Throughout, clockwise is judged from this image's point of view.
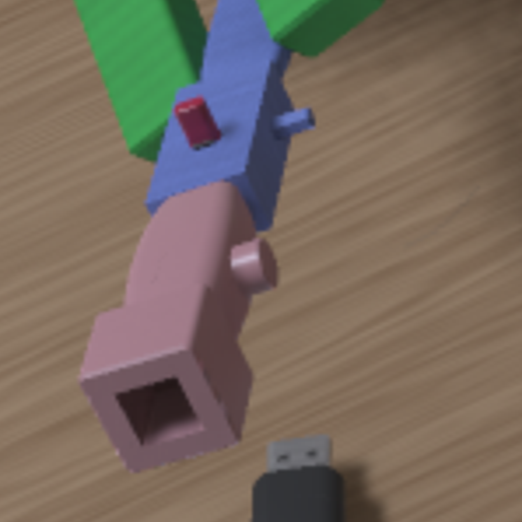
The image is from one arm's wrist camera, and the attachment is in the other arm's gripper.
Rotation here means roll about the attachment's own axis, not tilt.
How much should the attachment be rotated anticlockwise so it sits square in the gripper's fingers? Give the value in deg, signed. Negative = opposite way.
19
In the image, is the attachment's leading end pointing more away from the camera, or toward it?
Toward
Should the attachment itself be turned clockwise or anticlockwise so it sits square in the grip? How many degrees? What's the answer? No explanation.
19° anticlockwise
